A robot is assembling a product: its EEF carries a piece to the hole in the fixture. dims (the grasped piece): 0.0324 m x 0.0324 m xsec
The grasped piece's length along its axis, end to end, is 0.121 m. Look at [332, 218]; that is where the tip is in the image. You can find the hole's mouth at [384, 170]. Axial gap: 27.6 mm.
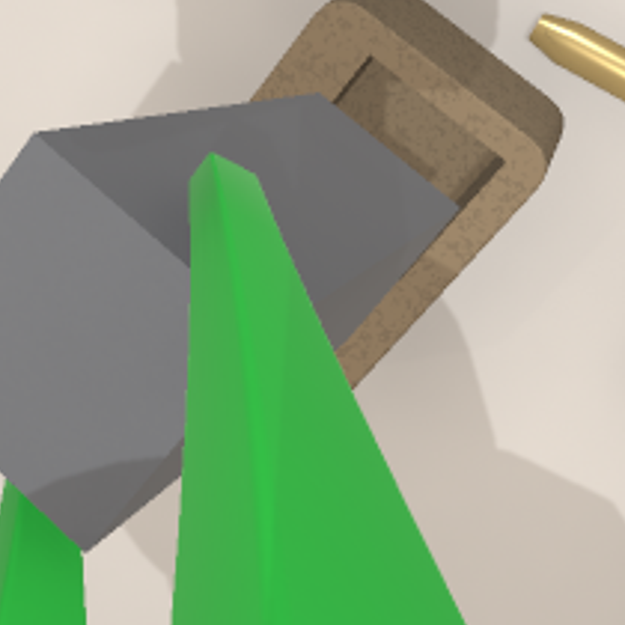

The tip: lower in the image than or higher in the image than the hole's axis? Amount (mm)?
1.6 mm lower
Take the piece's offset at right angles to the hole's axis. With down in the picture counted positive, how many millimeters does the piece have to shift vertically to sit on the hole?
-1.6 mm
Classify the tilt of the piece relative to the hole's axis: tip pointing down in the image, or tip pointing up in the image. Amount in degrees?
11.2° down
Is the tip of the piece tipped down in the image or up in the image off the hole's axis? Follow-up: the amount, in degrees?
11.2° down
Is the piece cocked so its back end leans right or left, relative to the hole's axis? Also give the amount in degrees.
1.1° left
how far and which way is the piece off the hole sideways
3.7 mm left
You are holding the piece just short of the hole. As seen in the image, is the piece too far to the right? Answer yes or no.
No
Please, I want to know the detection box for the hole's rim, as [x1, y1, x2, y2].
[271, 54, 506, 281]
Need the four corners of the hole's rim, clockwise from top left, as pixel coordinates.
[369, 54], [506, 161], [399, 281], [271, 179]
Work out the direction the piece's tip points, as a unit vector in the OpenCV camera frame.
[0.40, -0.14, 0.91]
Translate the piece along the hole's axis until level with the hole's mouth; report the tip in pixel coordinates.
[365, 176]
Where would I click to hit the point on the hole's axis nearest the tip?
[353, 212]
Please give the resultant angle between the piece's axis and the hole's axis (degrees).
11.2
